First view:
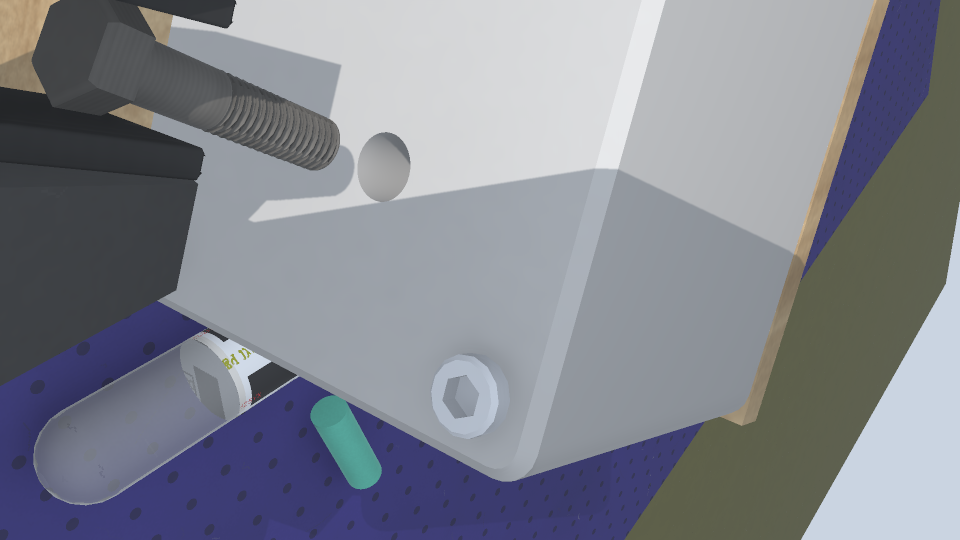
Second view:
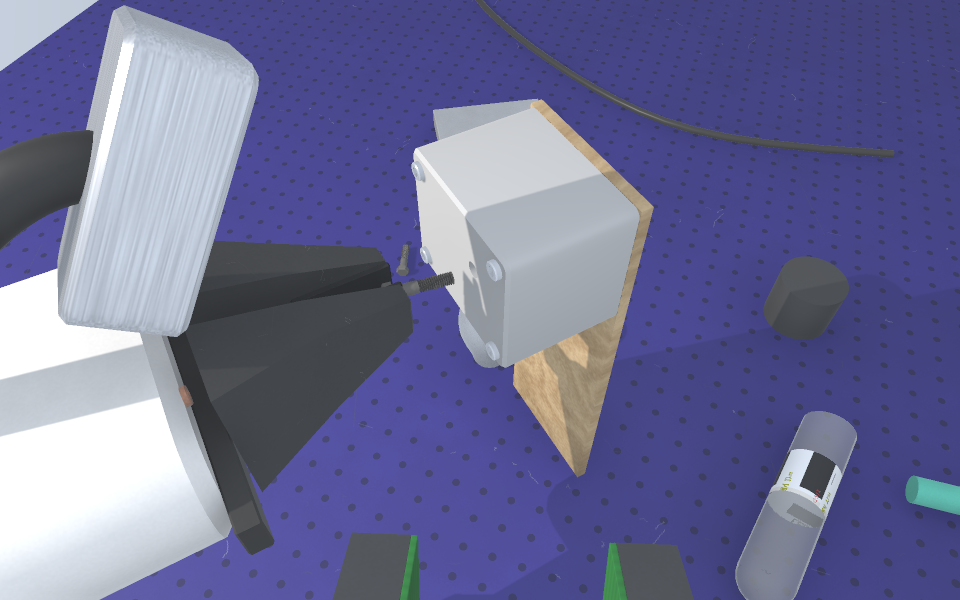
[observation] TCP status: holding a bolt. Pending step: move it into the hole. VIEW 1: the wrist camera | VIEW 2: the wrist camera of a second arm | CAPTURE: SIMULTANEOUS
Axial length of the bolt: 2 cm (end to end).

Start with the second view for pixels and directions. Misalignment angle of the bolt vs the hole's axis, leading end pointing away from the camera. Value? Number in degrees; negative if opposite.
-6
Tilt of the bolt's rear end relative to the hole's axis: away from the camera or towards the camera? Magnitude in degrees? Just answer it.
6° away
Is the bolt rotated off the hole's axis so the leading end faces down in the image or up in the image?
Down
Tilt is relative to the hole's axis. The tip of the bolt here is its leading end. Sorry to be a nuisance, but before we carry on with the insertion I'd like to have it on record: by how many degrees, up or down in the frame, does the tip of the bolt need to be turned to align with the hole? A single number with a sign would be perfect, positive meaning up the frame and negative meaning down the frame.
+8°
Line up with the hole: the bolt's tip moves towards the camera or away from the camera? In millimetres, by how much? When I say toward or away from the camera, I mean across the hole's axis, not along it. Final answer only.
1.2 mm towards
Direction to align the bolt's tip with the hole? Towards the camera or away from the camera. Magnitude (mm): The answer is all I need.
1.2 mm towards
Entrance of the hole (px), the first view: (383, 167)
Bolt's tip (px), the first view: (319, 144)
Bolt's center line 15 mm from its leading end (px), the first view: (150, 75)
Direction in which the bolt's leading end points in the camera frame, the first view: [0.52, 0.16, 0.84]
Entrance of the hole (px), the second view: (473, 269)
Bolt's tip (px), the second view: (452, 277)
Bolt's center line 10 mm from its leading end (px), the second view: (419, 286)
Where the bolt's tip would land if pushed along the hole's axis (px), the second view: (471, 269)
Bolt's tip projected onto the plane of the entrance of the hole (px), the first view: (378, 153)
